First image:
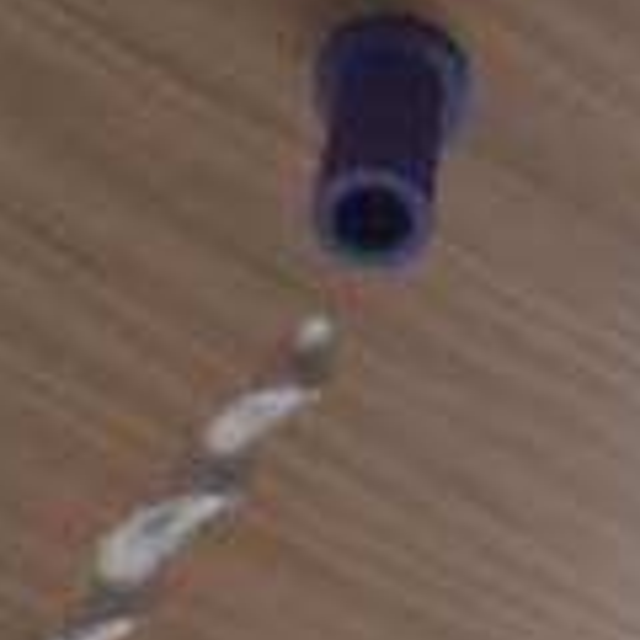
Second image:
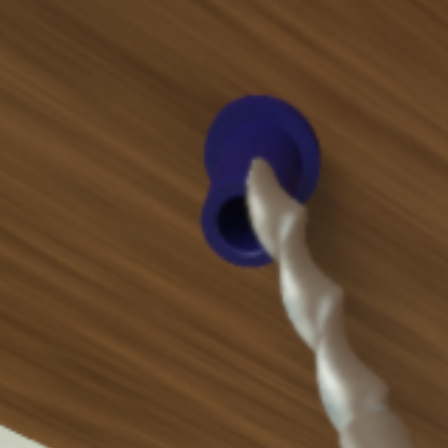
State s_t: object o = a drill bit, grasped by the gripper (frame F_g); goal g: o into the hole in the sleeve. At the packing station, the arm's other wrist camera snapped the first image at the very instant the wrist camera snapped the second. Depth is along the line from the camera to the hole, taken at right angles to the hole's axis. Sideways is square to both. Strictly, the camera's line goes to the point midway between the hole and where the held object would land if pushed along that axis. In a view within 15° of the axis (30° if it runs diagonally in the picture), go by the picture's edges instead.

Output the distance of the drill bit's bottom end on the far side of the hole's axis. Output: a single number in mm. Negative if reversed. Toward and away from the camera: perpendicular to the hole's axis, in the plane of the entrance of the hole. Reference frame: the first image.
+7.3
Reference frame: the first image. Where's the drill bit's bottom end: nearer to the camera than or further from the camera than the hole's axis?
Further
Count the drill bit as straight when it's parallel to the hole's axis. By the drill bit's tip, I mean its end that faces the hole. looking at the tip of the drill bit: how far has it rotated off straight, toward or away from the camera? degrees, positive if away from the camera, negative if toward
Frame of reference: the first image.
+7°
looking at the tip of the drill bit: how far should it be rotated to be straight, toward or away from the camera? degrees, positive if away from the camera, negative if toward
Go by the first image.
-7°
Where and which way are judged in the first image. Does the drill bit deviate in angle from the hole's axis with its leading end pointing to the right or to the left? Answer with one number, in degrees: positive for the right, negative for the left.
+18
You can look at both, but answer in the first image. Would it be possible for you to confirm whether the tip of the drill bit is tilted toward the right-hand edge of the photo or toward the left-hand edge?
It is tilted toward the right-hand edge.
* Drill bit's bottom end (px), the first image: (321, 344)
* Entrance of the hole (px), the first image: (371, 221)
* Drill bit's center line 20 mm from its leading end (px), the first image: (195, 496)
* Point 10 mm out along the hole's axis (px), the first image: (358, 306)
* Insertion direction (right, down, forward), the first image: [0.00, -0.55, 0.83]
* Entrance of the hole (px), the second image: (245, 226)
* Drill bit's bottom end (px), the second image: (264, 182)
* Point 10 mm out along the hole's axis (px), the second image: (234, 268)
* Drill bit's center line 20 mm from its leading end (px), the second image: (316, 304)
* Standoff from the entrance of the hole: 6.1 mm
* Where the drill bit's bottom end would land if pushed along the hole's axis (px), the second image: (270, 158)
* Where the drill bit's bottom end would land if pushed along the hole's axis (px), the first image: (330, 293)
